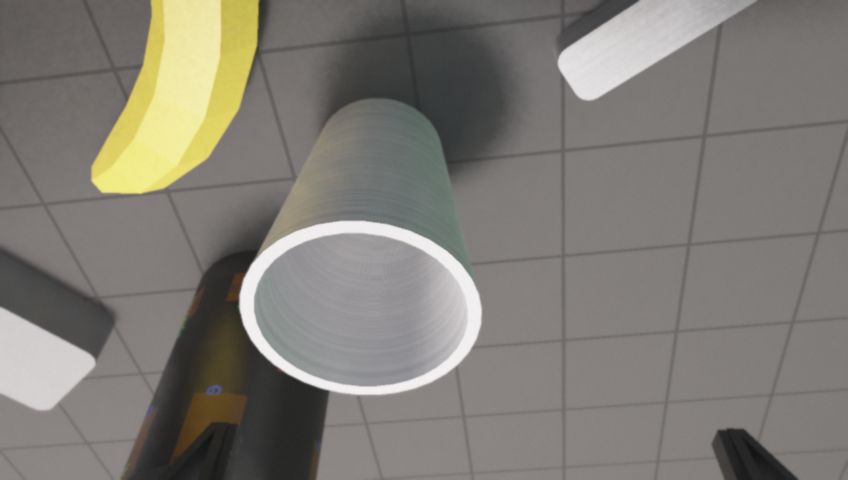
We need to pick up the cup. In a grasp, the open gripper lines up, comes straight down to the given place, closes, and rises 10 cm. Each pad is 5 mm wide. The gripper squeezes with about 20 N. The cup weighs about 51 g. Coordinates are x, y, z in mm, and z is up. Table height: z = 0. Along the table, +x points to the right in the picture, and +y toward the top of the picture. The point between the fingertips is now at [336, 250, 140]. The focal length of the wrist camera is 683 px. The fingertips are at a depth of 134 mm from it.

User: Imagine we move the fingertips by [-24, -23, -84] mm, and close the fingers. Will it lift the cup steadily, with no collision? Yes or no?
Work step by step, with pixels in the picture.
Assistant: Open fingertips: [235, 250] and [530, 253]
Their height above the table: 55 mm
Way in: clear.
The fingers overlap it by 31 mm from their tips.
Width at the pads: 63 mm
Once gripped, the pads press on it about 10° from head-on.
Weight: about 51 g
Center of mass: [372, 220], 4 mm horizontally from the middle of where it's gripped
The pads can hold that.
Answer: Yes
